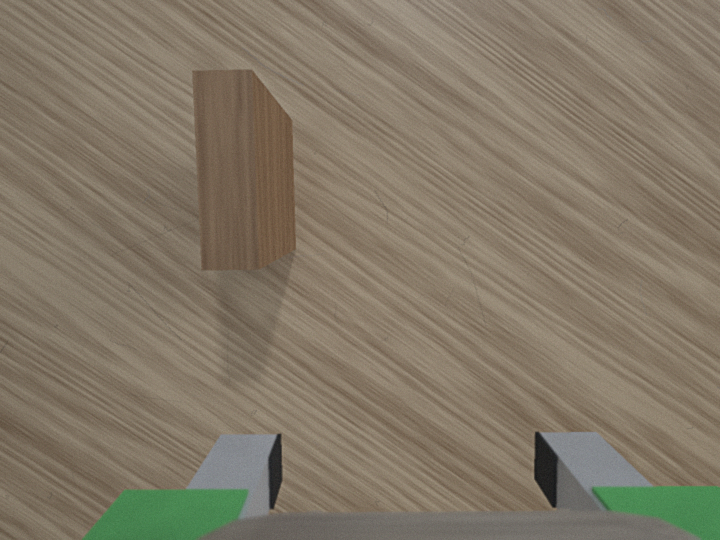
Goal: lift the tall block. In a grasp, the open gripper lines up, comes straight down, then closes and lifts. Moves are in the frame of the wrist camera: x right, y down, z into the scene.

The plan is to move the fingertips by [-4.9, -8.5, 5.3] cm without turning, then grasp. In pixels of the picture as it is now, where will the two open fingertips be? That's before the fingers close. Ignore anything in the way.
[156, 150] and [340, 148]

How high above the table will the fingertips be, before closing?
5.9 cm

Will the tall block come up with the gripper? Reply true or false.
true

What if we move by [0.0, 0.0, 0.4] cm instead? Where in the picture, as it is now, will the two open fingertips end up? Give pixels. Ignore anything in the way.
[284, 451] and [529, 450]

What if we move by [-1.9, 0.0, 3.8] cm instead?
[236, 417] and [434, 415]
